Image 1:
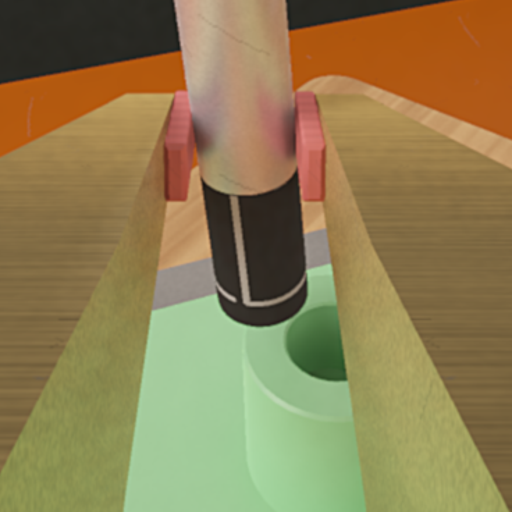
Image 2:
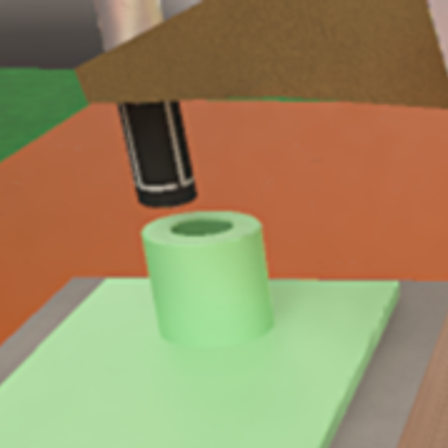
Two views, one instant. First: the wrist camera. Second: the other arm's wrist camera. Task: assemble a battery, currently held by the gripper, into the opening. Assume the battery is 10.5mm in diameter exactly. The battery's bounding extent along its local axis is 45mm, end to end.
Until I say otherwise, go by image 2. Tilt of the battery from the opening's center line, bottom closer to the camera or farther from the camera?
farther
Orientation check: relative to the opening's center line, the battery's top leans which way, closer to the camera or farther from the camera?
closer
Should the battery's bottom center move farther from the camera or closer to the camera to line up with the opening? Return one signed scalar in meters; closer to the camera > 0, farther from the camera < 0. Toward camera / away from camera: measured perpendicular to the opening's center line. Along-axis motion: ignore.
-0.0064
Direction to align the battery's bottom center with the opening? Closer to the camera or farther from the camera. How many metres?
farther, 0.0064 m
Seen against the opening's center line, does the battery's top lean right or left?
left
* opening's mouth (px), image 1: (333, 339)
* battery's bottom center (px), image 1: (263, 294)
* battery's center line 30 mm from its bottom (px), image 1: (238, 75)
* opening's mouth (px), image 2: (201, 226)
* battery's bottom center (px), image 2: (168, 200)
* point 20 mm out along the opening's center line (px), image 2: (185, 119)
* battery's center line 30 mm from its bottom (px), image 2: (133, 30)
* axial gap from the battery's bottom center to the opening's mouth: 0.0073 m
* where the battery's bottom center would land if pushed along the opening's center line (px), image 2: (174, 238)
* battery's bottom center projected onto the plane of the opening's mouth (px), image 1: (264, 338)
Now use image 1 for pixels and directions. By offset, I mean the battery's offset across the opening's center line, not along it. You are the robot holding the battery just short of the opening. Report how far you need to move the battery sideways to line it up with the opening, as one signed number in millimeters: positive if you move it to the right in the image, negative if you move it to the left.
+8.2 mm
